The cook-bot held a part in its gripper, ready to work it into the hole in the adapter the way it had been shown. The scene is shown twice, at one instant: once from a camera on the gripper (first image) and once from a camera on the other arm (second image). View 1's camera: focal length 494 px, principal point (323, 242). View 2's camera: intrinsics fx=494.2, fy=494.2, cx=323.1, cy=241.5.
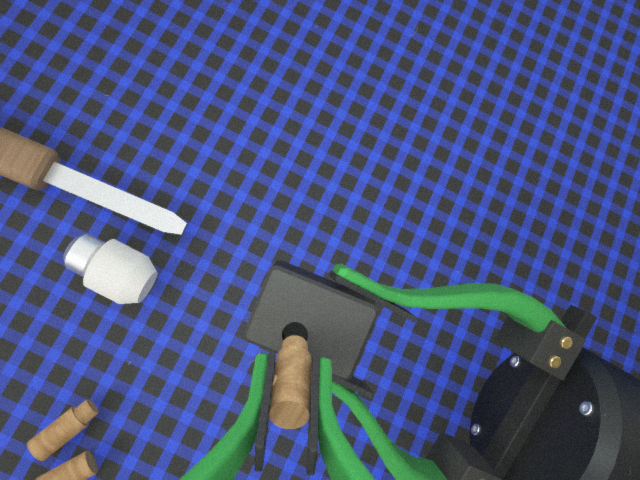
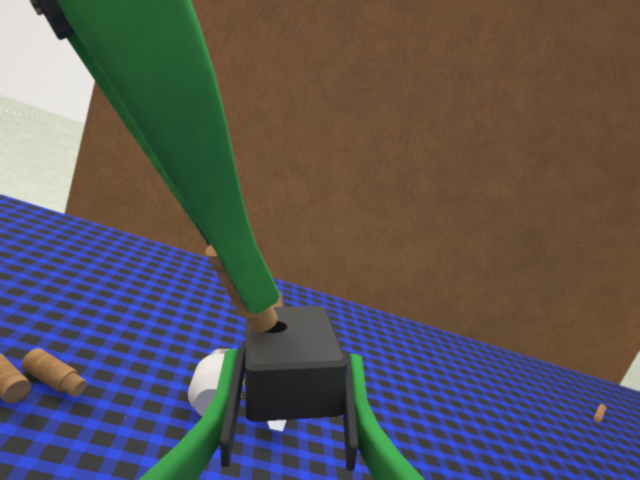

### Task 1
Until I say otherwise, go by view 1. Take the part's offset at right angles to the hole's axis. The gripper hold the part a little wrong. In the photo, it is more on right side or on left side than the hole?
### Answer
Right side

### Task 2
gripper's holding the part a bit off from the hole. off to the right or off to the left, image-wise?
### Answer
to the right

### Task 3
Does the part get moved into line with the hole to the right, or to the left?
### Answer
left

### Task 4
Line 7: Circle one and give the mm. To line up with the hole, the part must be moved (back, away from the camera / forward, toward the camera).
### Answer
Forward, toward the camera, 2.6 mm

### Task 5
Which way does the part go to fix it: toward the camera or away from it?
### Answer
Toward the camera, 2.6 mm.

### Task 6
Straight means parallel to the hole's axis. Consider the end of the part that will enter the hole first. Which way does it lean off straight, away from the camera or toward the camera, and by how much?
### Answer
Toward the camera, 25°

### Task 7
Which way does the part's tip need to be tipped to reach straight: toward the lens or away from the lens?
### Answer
Away from the lens, by 25°.

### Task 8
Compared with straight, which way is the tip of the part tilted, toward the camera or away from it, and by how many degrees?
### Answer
Toward the camera, 25°
